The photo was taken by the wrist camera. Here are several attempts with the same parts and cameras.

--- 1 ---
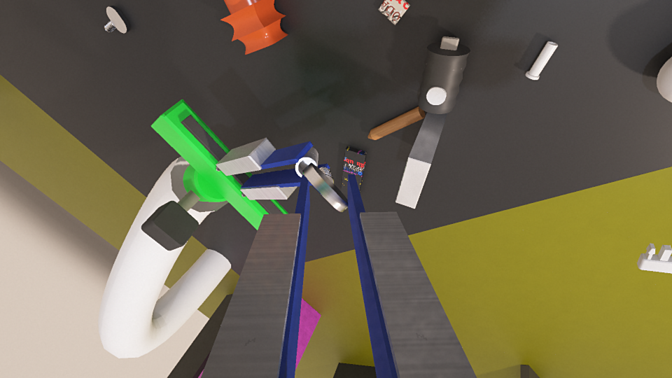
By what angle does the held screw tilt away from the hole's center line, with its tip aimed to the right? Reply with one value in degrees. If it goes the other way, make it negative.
-2
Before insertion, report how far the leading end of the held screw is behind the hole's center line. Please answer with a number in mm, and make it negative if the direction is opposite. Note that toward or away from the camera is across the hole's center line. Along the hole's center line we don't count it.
2.4
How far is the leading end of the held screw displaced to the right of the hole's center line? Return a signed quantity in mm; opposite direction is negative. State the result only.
11.0
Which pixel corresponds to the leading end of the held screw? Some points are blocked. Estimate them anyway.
[323, 174]

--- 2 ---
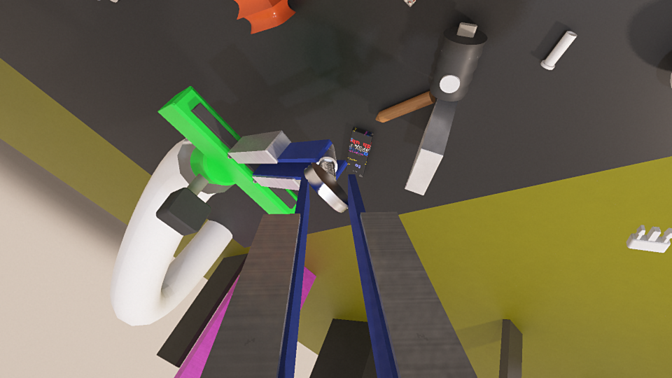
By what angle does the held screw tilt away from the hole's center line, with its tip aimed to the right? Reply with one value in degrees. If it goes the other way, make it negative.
1
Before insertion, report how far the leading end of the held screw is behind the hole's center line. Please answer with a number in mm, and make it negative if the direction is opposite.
-1.4
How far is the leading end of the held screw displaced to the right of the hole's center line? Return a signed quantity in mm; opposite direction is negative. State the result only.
0.1
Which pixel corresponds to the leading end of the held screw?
[327, 168]

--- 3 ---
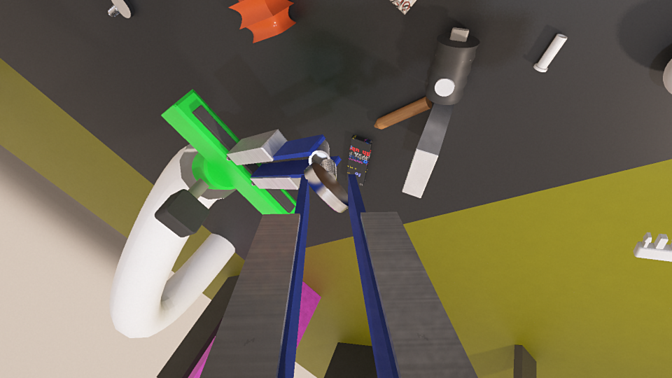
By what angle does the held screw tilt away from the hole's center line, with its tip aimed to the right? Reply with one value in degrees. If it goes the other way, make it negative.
1
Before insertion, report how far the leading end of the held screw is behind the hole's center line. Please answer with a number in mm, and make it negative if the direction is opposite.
0.1
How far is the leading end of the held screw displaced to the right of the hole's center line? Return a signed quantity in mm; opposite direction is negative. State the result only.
5.4
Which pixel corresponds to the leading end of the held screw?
[328, 166]

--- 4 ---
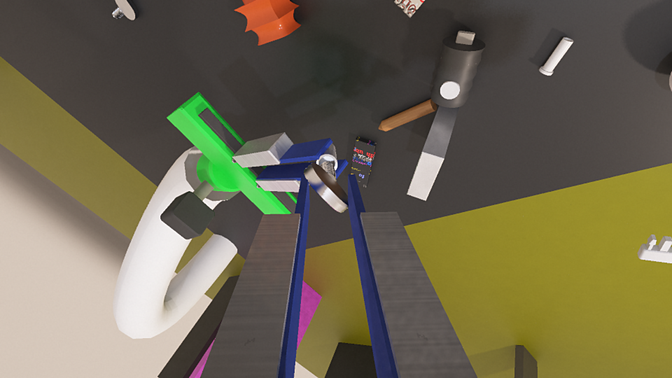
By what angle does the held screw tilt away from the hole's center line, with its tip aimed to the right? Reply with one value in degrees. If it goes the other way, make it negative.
0
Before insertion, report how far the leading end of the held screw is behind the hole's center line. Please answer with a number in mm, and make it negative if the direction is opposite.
-0.5
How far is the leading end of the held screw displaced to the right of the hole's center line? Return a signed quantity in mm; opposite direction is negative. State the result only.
0.0
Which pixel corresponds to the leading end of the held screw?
[327, 168]

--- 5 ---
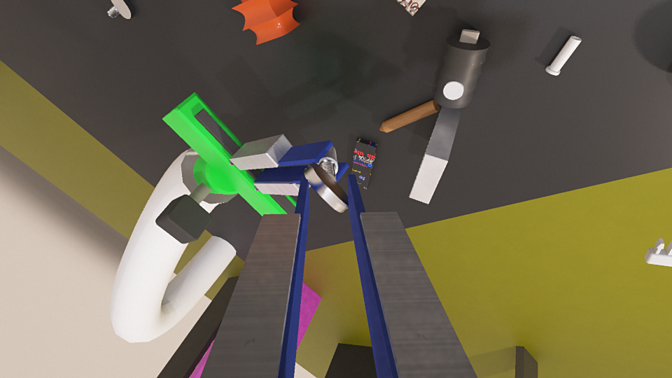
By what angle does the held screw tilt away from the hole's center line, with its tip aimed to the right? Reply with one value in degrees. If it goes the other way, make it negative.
0
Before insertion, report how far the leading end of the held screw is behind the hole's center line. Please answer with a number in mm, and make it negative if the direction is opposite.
0.0
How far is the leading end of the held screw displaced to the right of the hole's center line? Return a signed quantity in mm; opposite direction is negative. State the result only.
0.0
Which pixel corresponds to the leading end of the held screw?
[327, 168]

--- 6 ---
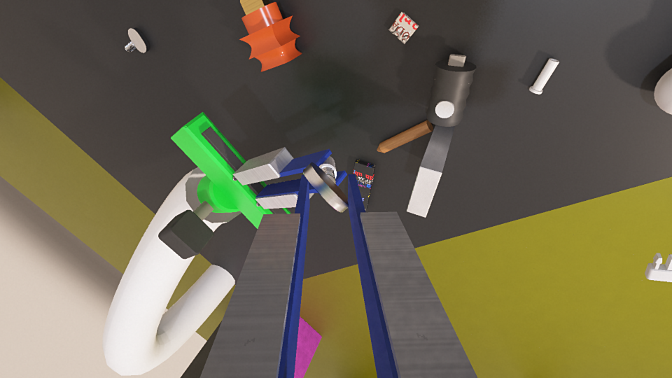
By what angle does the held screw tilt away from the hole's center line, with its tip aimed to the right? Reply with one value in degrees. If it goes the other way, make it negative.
1
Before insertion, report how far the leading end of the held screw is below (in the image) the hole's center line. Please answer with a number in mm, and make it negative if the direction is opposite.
-2.3
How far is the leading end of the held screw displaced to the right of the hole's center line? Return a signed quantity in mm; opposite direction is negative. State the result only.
0.4
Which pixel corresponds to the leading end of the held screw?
[326, 174]

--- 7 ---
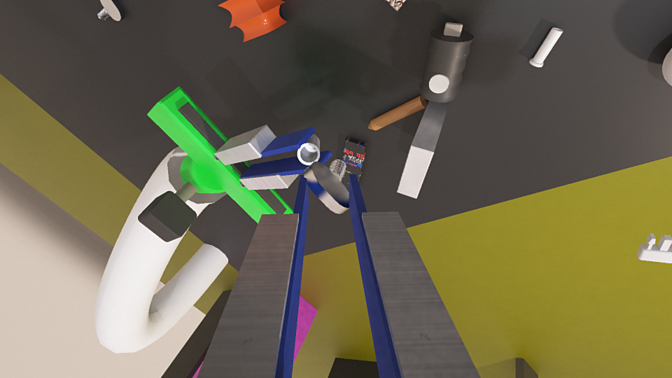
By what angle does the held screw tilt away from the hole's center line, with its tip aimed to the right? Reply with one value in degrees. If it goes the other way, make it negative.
13
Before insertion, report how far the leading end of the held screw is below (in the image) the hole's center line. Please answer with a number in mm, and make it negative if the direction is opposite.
7.4
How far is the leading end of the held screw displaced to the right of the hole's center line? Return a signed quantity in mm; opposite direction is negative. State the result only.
18.2
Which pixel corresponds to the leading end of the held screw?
[338, 166]

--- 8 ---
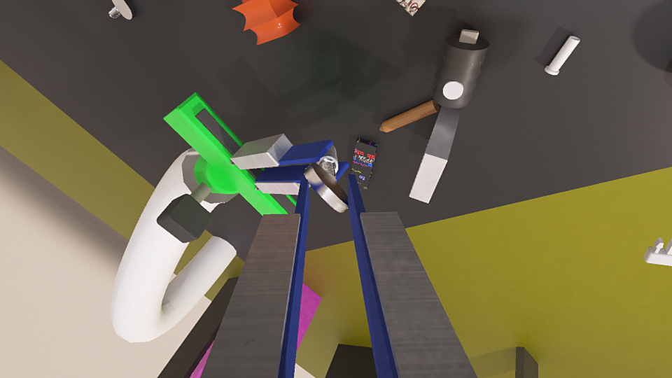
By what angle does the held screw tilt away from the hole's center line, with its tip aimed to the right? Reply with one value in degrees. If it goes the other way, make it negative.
0
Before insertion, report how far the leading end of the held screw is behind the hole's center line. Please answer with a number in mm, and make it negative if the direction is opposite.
0.3
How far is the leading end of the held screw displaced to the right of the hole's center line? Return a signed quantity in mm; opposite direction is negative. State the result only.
-0.2
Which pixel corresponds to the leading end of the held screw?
[327, 168]
